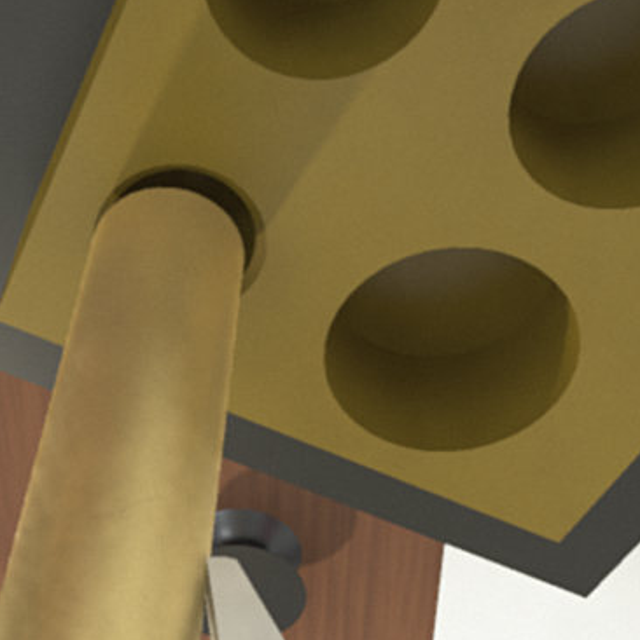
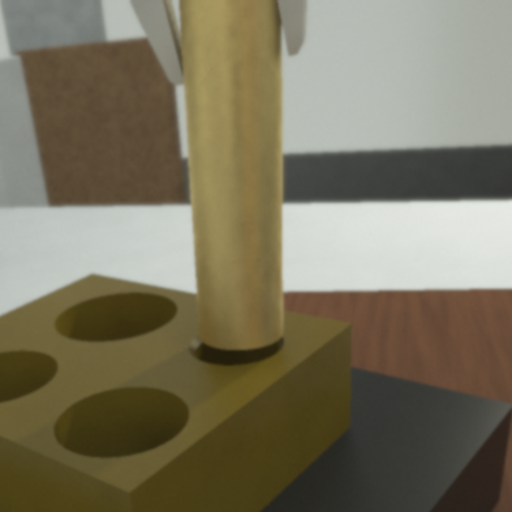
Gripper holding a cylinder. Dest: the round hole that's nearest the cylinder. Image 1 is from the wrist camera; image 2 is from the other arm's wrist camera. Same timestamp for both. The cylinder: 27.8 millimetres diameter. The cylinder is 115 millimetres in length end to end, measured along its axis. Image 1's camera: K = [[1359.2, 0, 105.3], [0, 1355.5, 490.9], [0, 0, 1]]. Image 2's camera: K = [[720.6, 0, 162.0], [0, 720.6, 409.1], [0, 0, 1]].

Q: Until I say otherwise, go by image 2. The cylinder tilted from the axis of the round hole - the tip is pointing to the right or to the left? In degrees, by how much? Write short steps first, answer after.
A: Tip at (240, 333)
50 mm back along its center line: (235, 178)
If it were straight, that would be at (231, 179)
The difference has a component of 5.0 px to the right
At about 3.37 px/mm, that's 5.0 / 3.37 = 1.5 mm
Its back end leans asin(1.5 / 50) = 2° that way, so its tip points to the left
Answer: 2° left

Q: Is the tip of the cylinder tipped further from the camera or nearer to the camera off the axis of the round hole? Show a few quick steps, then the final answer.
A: Tip at (240, 333)
50 mm back along its center line: (235, 178)
If it were straight, that would be at (231, 179)
The difference has a component of 1.6 px further from the camera
At about 0.76 px/mm, that's 1.6 / 0.76 = 2.1 mm
Its back end leans asin(2.1 / 50) = 2° that way, so its tip points nearer to the camera
Answer: Nearer
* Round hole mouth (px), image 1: (179, 243)
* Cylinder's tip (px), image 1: (167, 254)
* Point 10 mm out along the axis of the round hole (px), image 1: (175, 272)
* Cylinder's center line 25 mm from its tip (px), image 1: (152, 337)
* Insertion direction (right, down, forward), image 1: [0.12, -0.65, 0.75]
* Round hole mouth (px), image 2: (236, 344)
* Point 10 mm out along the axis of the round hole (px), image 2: (234, 316)
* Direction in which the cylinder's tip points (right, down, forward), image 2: [0.08, 0.88, 0.46]
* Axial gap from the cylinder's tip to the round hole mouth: 4.0 mm
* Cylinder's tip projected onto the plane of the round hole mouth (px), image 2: (241, 344)
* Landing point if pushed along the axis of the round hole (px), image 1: (169, 243)

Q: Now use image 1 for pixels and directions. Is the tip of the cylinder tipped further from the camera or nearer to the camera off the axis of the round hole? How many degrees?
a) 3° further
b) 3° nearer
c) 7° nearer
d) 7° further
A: b

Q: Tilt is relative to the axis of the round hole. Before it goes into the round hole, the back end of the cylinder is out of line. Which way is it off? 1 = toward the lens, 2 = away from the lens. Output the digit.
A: 2
